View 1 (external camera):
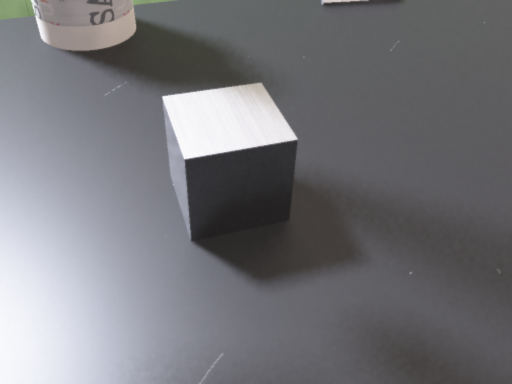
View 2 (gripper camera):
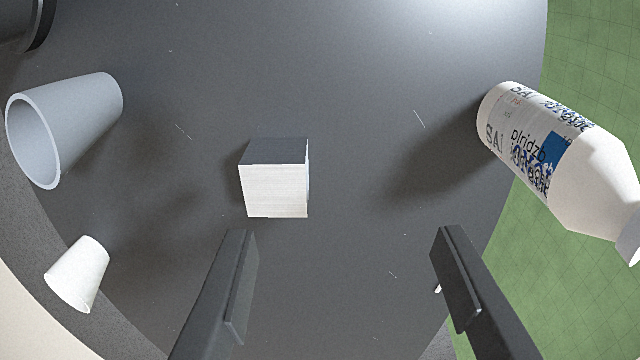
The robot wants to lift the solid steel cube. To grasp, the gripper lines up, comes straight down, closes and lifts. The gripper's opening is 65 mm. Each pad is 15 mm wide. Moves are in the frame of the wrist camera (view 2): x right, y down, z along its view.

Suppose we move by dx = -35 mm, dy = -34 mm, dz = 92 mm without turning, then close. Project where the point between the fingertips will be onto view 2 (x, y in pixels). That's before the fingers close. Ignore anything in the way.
(283, 164)

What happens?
It's held firmly, and lifts cleanly.

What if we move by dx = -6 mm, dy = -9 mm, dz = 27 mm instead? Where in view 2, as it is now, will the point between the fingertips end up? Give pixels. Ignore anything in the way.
(328, 212)

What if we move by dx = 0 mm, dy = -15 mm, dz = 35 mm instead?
(340, 196)

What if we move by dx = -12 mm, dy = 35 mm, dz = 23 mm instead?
(314, 304)

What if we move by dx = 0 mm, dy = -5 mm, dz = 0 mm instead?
(348, 230)

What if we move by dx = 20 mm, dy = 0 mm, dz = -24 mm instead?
(427, 262)

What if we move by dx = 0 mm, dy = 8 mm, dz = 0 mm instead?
(347, 267)

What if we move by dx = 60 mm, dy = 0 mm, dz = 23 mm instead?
(464, 227)

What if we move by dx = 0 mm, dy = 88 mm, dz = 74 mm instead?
(334, 338)
